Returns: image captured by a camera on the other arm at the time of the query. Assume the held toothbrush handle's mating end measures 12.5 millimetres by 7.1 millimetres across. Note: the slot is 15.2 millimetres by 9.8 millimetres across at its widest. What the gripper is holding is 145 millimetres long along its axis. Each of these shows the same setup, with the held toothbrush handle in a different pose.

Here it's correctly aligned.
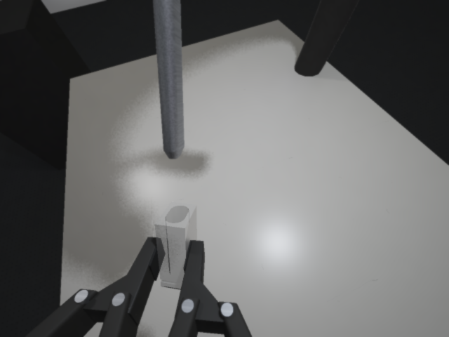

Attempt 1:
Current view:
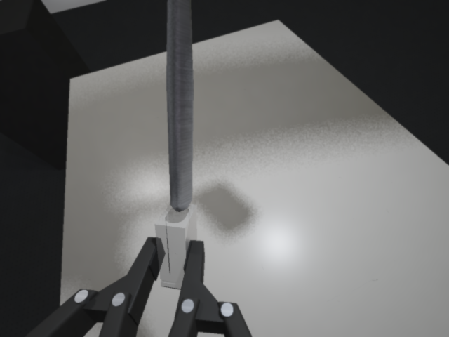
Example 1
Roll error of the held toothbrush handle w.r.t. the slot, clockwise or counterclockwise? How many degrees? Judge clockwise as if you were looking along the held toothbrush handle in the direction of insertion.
Clockwise, 27°
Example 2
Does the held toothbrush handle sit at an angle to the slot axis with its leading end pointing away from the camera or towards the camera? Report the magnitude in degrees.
Towards, 1°
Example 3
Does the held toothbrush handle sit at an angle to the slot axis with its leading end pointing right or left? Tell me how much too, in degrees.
Left, 1°
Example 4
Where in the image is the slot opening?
x=177, y=213
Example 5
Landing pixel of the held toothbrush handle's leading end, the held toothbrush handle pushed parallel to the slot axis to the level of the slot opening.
x=181, y=210

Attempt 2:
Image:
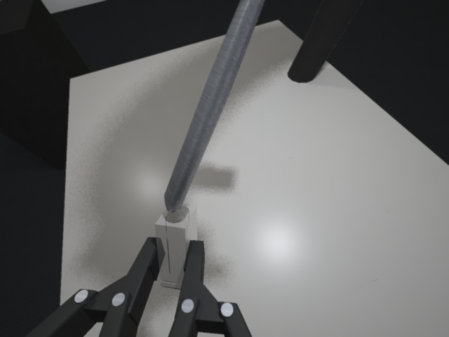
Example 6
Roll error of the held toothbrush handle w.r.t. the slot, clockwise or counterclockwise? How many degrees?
Counterclockwise, 38°
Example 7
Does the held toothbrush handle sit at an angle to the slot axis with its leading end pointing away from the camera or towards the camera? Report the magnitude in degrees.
Away, 8°
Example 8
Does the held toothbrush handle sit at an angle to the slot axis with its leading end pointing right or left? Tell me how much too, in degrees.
Left, 20°
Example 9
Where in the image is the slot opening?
x=177, y=213
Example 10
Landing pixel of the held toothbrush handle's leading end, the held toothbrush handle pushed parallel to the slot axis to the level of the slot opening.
x=170, y=216
